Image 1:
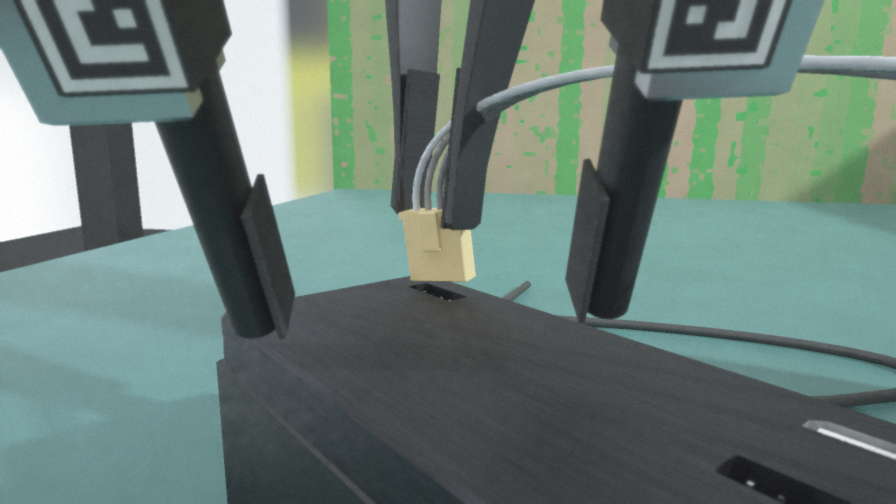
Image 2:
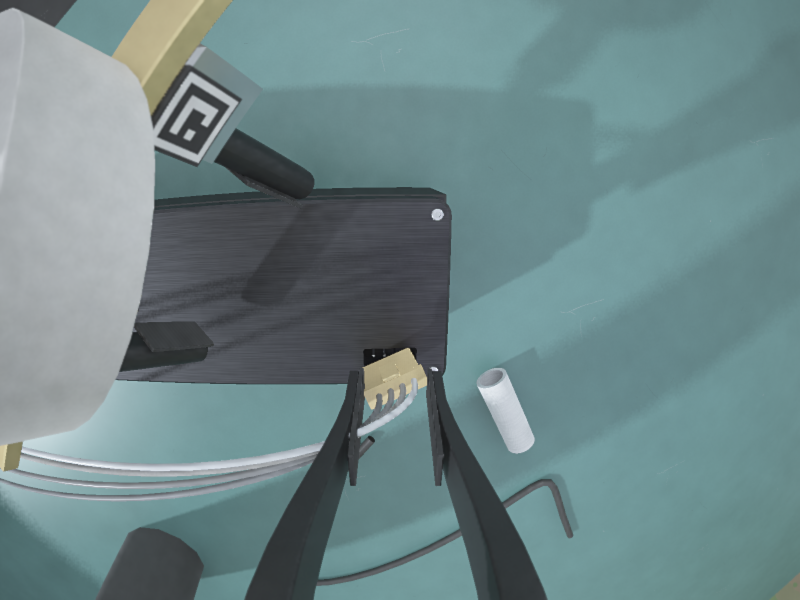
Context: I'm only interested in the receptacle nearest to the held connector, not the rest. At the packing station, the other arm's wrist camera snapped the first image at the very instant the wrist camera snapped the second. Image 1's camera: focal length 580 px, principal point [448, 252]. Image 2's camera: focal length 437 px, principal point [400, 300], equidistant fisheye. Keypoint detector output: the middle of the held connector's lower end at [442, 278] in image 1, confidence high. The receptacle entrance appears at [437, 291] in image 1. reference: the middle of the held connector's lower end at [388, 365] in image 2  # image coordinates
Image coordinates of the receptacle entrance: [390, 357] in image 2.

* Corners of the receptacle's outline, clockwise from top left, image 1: [407, 286], [426, 282], [468, 296], [448, 301]
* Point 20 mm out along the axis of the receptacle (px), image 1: [437, 227]
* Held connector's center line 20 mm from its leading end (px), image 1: [435, 214]
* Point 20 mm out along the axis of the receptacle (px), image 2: [393, 382]
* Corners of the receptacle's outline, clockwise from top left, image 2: [363, 348], [416, 347], [416, 364], [363, 366]
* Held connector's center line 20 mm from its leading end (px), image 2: [395, 386]
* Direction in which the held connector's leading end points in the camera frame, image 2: [-0.16, -0.22, 0.96]
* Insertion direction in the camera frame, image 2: [-0.07, -0.31, 0.95]
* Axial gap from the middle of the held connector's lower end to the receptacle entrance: 4.0 mm
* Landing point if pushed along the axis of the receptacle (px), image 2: [387, 360]
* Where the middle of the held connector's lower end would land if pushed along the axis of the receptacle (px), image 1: [442, 291]
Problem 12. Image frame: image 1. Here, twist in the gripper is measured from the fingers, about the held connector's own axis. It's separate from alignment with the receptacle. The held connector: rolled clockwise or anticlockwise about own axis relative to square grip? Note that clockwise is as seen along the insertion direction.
Anticlockwise
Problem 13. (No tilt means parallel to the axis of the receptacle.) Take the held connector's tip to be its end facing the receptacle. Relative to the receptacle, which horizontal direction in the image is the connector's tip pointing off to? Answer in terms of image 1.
Right
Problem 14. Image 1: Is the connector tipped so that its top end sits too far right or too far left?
left
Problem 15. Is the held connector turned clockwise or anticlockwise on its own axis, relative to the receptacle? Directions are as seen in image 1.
Anticlockwise
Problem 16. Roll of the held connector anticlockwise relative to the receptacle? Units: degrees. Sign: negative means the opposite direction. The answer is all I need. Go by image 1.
21.9
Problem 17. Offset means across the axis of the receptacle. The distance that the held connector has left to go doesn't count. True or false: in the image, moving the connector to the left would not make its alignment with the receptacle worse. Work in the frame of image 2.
False
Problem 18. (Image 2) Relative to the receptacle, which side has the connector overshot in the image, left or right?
Left
